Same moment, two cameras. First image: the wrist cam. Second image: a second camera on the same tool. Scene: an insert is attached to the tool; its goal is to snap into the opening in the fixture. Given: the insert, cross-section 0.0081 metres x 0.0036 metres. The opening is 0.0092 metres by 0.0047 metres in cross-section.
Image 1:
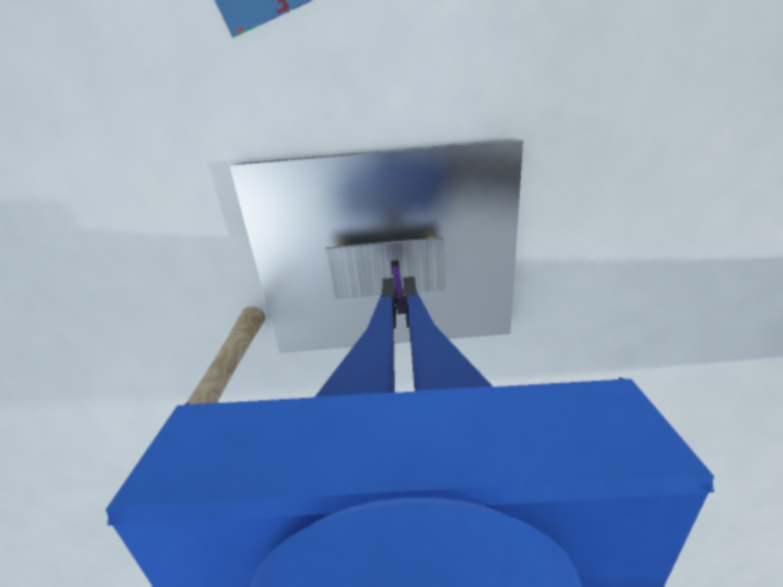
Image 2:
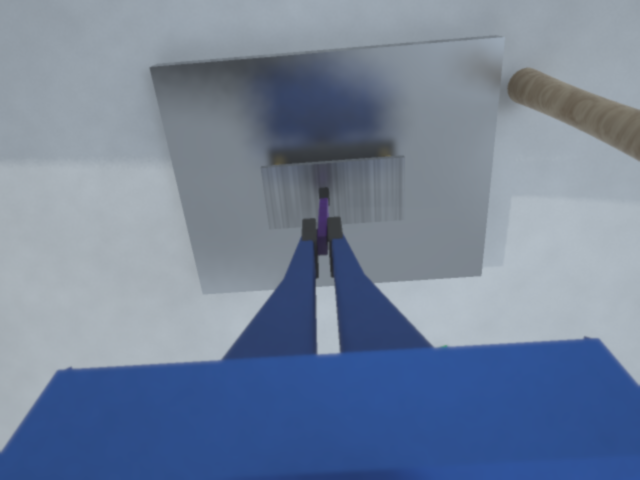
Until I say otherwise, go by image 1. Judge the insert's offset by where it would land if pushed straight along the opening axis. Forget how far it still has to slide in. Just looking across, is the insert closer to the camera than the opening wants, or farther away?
closer
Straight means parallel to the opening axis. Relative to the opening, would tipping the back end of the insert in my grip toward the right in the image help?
No
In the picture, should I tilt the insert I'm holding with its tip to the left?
No
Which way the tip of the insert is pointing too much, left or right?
It points too much to the left.
